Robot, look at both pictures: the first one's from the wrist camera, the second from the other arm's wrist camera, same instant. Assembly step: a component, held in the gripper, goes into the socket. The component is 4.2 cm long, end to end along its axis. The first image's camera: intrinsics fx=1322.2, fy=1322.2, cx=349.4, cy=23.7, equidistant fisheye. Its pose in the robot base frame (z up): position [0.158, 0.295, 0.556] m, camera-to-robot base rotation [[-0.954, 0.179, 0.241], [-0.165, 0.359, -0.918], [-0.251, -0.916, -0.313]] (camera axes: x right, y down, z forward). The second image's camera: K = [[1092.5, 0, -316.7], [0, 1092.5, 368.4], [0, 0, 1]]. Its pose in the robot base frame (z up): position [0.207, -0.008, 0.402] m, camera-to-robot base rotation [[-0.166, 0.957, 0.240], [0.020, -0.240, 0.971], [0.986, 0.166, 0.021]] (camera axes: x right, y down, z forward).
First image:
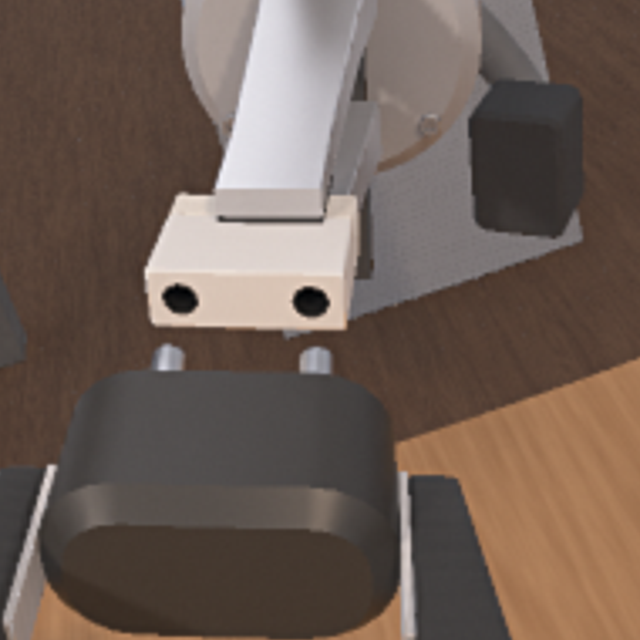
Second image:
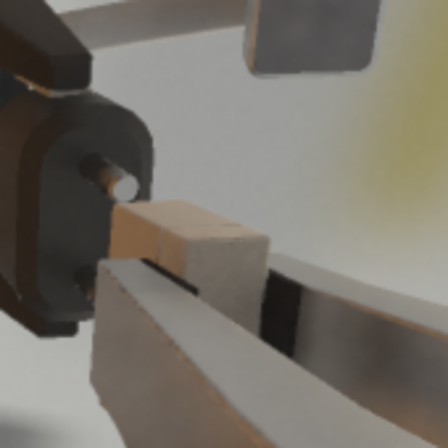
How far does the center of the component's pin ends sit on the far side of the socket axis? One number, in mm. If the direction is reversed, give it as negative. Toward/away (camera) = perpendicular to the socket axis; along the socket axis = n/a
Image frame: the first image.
-4.6

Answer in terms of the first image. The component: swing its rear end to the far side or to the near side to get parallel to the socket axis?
Far side

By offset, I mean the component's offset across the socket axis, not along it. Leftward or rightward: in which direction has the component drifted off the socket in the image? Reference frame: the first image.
Rightward

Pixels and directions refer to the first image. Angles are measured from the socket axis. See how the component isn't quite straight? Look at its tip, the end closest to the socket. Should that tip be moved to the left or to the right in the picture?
Right

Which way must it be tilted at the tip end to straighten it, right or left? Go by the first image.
right
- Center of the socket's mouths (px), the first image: (245,301)
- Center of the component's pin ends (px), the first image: (243,358)
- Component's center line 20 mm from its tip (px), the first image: (231,454)
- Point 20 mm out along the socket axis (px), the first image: (221,381)
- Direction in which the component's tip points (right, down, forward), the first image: [0.00, -0.34, 0.94]
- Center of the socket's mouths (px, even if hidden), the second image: (140,305)
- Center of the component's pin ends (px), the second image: (120,250)
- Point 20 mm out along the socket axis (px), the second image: (93,271)
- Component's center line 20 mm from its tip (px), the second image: (80,215)
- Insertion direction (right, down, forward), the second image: [-0.03, 0.32, -0.95]
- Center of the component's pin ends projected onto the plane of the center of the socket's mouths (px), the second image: (171,281)
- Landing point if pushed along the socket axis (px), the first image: (265,278)

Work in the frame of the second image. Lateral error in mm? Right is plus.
3.7 mm

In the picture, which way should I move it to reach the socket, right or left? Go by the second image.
left
